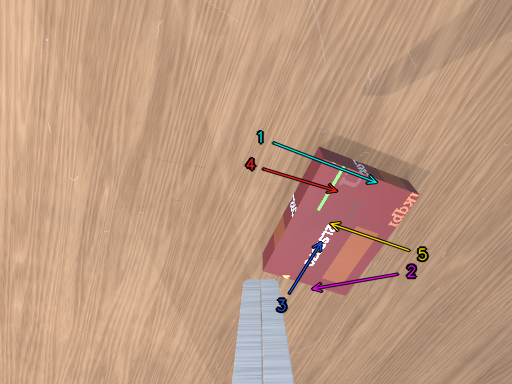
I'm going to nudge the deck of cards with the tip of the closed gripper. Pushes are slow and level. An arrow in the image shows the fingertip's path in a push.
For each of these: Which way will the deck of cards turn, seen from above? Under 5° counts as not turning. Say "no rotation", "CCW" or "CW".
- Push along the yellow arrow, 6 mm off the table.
no rotation
